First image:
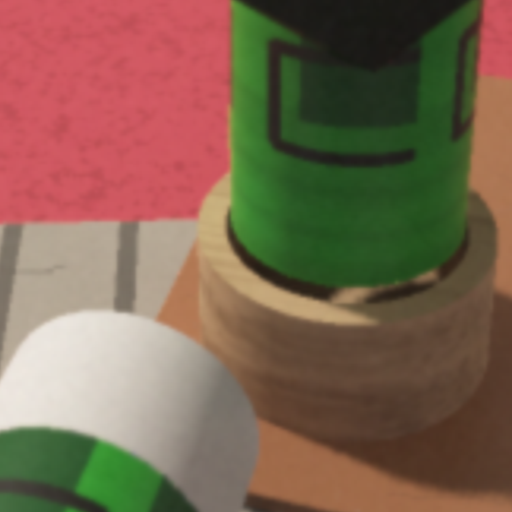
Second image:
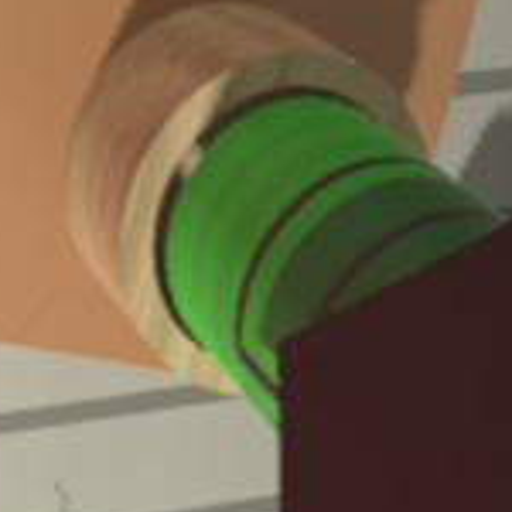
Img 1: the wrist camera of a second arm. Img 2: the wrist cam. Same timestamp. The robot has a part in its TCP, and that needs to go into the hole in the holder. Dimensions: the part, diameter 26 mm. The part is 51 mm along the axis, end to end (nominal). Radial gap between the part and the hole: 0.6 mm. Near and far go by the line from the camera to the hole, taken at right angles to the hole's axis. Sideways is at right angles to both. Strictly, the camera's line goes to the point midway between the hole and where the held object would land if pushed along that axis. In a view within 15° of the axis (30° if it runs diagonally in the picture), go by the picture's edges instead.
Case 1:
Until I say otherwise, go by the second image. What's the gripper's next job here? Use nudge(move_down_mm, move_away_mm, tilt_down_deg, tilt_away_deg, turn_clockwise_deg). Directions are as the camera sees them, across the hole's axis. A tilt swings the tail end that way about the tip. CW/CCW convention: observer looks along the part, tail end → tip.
nudge(0.1, -0.1, 0, 0, 0)
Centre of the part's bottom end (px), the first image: (347, 215)
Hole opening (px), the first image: (346, 224)
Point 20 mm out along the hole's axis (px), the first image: (351, 70)
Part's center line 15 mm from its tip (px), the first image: (351, 100)
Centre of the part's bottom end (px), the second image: (291, 235)
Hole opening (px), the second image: (283, 230)
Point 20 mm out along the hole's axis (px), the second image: (384, 325)
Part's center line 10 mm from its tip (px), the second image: (340, 281)
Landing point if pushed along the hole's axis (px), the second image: (285, 229)
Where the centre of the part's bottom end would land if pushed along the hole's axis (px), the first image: (346, 225)
